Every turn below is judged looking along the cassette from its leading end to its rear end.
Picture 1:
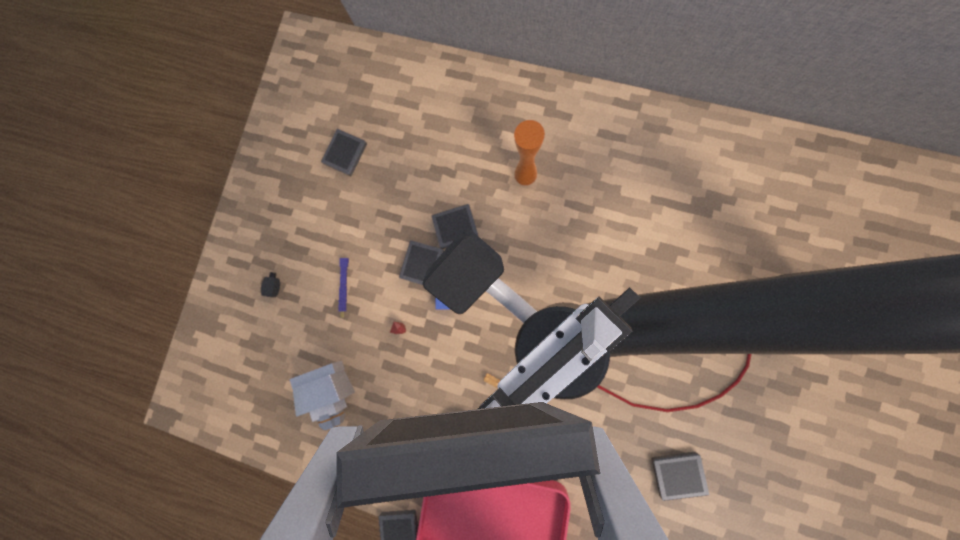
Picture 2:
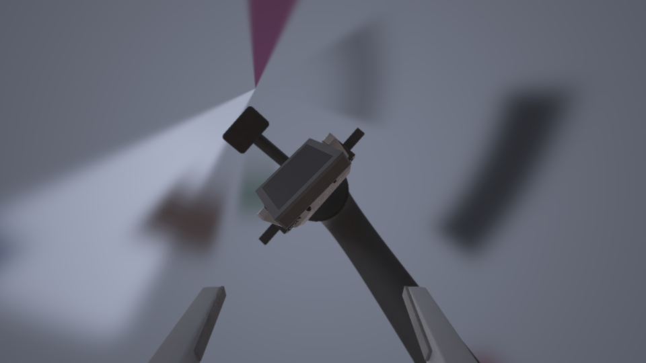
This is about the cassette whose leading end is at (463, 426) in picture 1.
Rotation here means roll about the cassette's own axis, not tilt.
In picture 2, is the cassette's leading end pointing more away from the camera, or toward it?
toward
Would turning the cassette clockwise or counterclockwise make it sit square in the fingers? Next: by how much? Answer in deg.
5.8° counterclockwise
